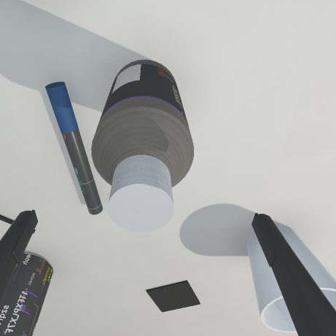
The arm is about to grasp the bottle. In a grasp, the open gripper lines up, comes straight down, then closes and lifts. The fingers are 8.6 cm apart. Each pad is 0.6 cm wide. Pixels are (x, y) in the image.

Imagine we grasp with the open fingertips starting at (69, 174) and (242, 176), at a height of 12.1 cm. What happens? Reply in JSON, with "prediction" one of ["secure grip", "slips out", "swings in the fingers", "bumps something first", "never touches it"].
{"prediction": "secure grip"}
